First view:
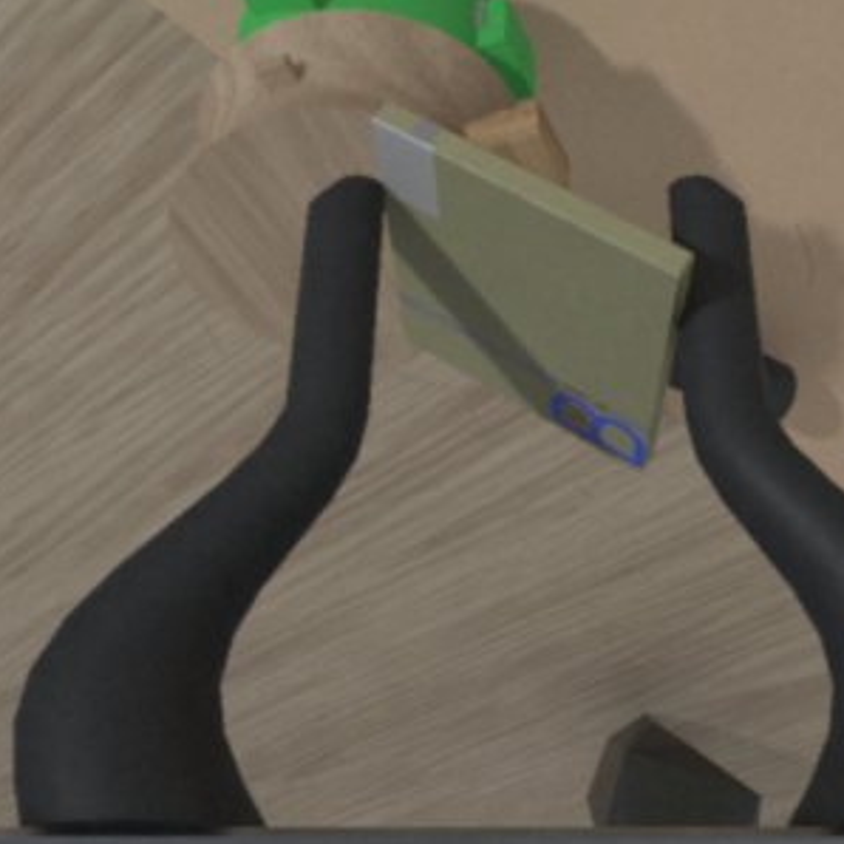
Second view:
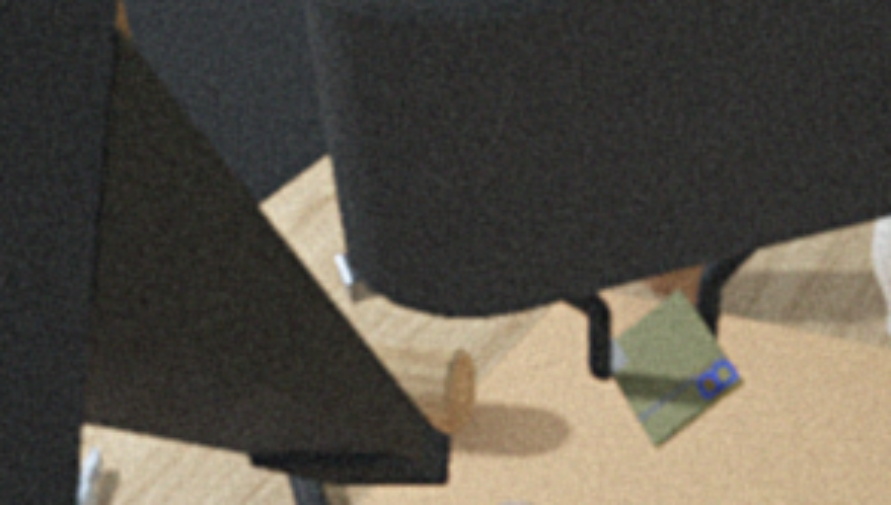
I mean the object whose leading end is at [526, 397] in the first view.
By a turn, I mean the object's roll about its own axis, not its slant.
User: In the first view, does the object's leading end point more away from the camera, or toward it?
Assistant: Away
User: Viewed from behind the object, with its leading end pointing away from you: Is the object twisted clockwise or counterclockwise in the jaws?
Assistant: Clockwise
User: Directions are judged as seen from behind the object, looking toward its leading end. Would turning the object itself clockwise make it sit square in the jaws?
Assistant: No
